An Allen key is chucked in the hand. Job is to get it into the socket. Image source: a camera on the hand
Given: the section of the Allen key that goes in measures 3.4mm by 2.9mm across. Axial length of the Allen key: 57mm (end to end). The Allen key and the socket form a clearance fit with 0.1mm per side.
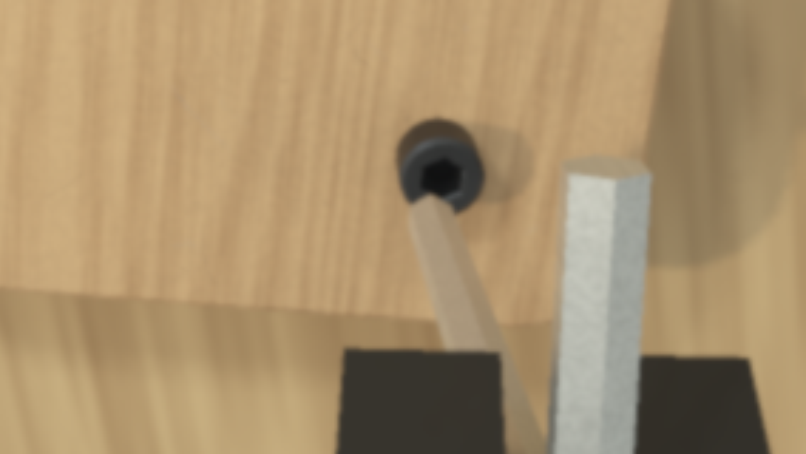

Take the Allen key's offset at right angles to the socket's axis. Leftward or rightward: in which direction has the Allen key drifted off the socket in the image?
Leftward

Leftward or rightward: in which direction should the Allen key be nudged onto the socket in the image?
Rightward

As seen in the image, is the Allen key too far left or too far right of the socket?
Too far left

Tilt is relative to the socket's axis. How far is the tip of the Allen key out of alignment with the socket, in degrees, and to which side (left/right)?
2 degrees, left

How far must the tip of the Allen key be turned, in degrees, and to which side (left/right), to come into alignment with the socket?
2 degrees, right

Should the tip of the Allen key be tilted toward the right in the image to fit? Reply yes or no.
yes

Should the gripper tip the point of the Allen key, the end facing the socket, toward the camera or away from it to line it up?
Toward the camera

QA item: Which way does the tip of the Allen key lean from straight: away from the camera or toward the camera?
The tip leans 5° away from the camera.

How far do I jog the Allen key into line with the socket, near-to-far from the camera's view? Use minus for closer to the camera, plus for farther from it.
+3.2 mm

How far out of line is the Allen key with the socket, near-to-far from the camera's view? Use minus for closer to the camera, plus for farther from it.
-3.2 mm
